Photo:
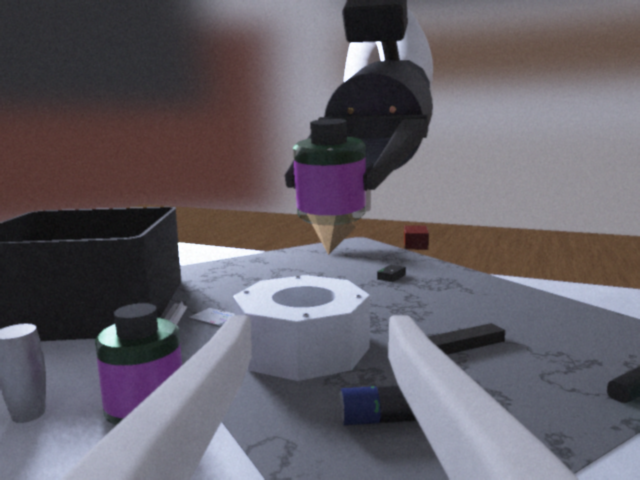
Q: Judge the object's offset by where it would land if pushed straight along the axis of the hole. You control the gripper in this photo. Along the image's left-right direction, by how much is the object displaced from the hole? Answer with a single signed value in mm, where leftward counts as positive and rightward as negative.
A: -18.9 mm

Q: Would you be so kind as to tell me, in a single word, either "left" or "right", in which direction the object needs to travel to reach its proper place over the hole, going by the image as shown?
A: left

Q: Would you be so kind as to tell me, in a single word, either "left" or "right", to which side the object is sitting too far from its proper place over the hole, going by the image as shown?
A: right

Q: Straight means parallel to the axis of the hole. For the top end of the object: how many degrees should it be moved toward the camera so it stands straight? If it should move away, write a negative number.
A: -9°

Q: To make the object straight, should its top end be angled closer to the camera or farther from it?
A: It should be angled farther from the camera.

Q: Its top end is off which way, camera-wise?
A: Toward the camera.

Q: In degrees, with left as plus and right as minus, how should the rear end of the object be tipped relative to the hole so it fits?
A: -2°

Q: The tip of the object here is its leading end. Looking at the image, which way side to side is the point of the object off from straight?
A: Right

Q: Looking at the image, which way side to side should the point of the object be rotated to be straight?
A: Left

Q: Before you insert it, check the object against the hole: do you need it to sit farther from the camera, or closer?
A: Farther
